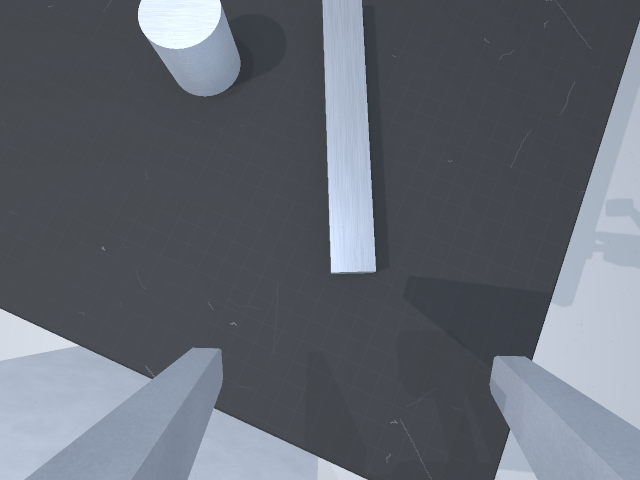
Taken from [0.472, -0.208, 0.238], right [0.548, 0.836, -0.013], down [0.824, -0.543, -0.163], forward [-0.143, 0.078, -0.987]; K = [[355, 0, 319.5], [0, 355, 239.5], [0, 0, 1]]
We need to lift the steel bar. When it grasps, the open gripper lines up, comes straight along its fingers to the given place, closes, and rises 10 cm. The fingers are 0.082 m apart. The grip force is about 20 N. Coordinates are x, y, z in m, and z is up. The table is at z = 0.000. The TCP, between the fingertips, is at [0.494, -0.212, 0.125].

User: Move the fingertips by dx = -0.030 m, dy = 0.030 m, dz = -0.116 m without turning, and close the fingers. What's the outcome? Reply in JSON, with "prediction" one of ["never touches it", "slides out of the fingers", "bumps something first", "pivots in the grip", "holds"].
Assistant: {"prediction": "pivots in the grip"}

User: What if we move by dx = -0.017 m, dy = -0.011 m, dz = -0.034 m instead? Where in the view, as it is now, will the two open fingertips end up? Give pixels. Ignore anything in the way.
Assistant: [202, 327] and [405, 332]

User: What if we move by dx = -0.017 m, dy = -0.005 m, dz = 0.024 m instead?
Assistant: [141, 330] and [476, 339]

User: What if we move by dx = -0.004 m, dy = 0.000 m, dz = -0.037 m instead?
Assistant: [243, 338] and [443, 344]
